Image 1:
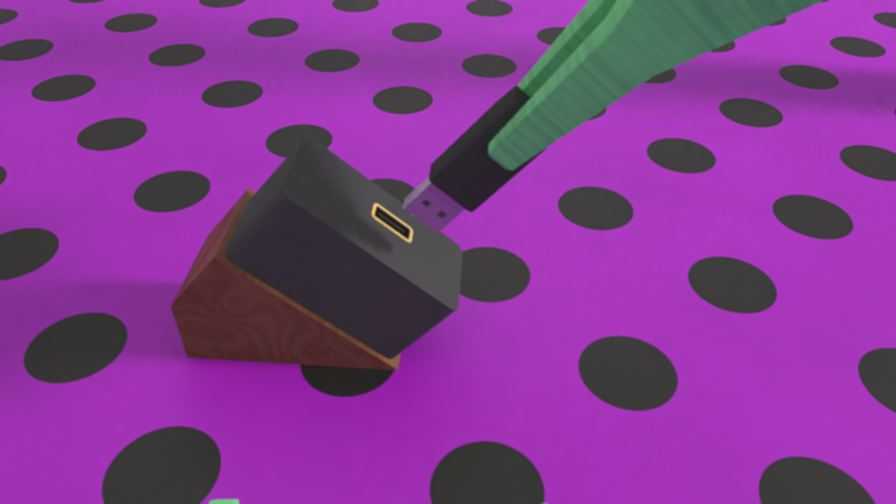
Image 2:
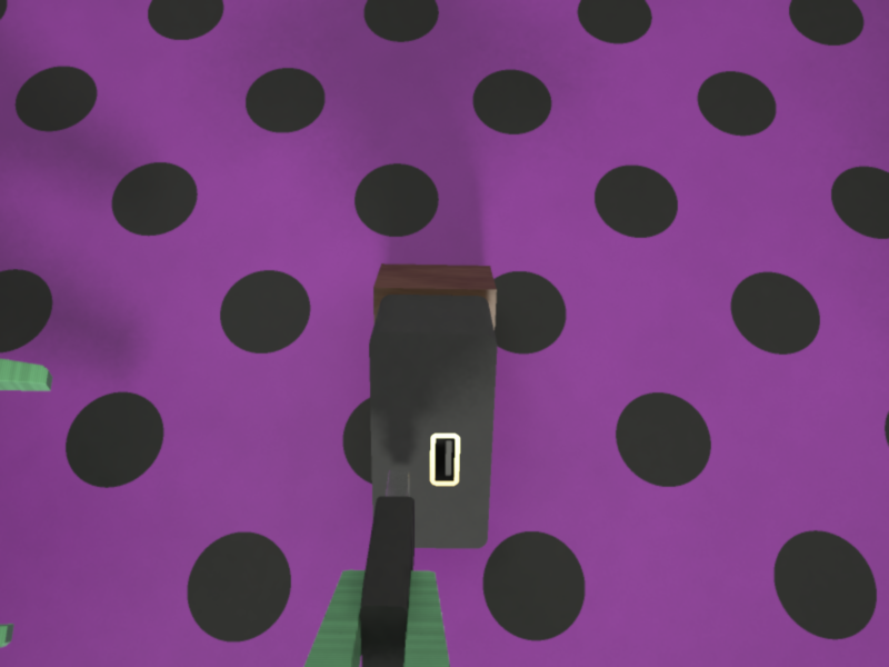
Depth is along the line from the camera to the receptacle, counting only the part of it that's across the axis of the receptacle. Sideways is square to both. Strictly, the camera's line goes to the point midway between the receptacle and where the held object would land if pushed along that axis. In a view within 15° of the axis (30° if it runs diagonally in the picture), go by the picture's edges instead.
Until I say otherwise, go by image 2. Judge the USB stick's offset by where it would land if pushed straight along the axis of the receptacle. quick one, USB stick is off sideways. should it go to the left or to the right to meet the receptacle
to the right

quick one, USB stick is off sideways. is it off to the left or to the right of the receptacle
to the left
